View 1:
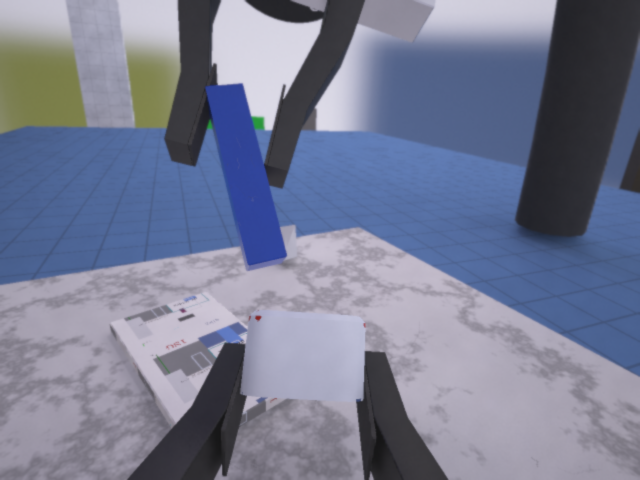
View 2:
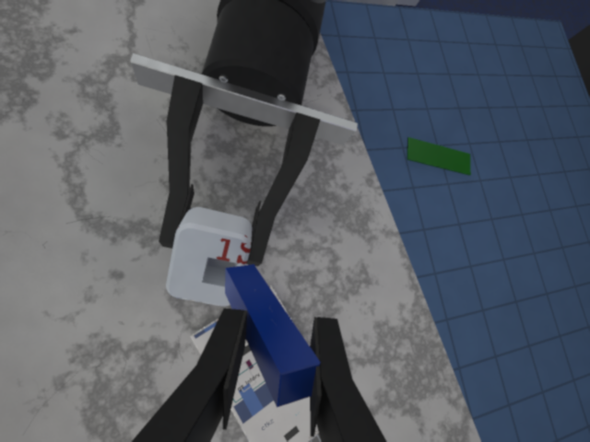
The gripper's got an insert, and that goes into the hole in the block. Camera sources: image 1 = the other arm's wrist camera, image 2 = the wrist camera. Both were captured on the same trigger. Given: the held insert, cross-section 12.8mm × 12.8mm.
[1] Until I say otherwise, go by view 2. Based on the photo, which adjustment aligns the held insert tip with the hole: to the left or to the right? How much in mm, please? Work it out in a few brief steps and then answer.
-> Tip at [239, 278], hole at [219, 272]
Gap along the axis ≈ 15.7 mm
Pushed straight in, it lands at [241, 261]
Its miss has a component of 19.4 px to the right
Scale that way ≈ 2.08 px/mm
Offset = 19.4 / 2.08 = 9.3 mm
So: left, 9.3 mm

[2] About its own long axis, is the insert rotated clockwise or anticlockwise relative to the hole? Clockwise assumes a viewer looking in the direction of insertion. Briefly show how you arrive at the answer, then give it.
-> Across its tip, its midline runs from [225, 280] to [252, 276]
Matched to the hole, that would run from [226, 277] to [251, 278]
So it's rolled about 11° anticlockwise
So: anticlockwise

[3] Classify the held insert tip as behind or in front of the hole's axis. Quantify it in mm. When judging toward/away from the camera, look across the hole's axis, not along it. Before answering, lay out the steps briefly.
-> View 2: tip at [239, 278], hole at [219, 272]
View 1: tip at [266, 264], hole at [289, 316]
Let g be the gap along the axis, d the offset away from view 2's camera, and s the offset to the right in view 2
s ≈ 9.3 mm
In view 2 it looks 0.6 mm out along the axis: 0.52 g + 0.85 d - 0.04 s = 0.6
In view 1 it looks 16.2 mm out along the axis: 1.0 g - 0.07 d = 16.2
Solving: g = 15.6 mm, d = -8.4 mm
So: in front, 8.4 mm

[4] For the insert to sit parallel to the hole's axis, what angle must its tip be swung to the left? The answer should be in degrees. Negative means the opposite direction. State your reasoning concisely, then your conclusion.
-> Tip at [239, 278]
50 mm back along its center line: [281, 354]
If it were straight, that would be at [228, 363]
The difference has a component of 51.8 px to the right
At about 3.14 px/mm, that's 51.8 / 3.14 = 16.5 mm
Its back end leans asin(16.5 / 50) = 19° that way, so its tip points to the left
So: -19
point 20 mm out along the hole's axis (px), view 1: [294, 259]
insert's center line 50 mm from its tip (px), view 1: [232, 128]
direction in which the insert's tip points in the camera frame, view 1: [0.26, 0.95, -0.16]
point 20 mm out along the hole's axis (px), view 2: [214, 296]
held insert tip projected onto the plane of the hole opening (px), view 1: [261, 312]

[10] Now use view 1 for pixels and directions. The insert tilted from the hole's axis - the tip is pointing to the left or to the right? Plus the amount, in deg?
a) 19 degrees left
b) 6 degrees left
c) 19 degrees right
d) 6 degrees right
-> c

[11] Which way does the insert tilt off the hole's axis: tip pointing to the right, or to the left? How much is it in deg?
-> right, 19 degrees

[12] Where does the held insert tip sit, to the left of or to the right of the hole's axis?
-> left

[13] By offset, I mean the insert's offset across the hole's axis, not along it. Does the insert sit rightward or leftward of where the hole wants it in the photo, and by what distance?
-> Leftward, 9.5 mm

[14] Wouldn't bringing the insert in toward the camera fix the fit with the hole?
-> No

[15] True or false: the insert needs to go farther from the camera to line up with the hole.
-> True
